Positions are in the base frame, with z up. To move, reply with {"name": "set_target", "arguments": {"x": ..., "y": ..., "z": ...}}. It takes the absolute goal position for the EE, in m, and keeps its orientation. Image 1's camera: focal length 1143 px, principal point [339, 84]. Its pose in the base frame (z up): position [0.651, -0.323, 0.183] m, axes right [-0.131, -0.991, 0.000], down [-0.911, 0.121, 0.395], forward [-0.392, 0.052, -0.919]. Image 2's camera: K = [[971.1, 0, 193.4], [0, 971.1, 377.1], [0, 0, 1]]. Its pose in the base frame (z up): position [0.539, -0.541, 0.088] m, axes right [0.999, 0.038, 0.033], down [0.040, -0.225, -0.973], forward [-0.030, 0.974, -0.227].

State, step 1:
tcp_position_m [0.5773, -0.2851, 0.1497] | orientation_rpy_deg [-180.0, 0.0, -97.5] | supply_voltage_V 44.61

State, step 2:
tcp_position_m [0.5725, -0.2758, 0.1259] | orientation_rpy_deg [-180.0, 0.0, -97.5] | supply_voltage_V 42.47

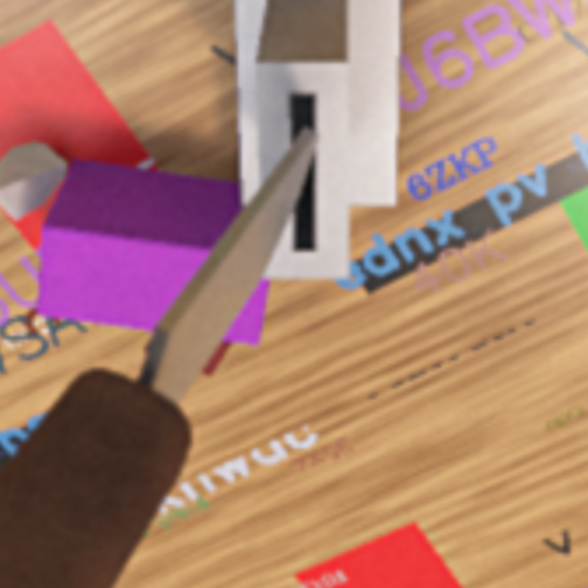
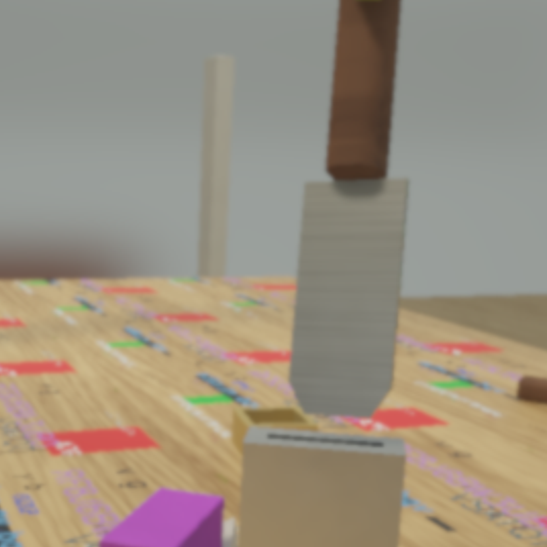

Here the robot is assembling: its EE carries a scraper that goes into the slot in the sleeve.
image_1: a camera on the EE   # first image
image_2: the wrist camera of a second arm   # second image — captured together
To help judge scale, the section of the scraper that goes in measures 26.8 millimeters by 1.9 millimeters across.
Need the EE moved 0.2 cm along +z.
{"name": "set_target", "arguments": {"x": 0.5725, "y": -0.2758, "z": 0.1279}}
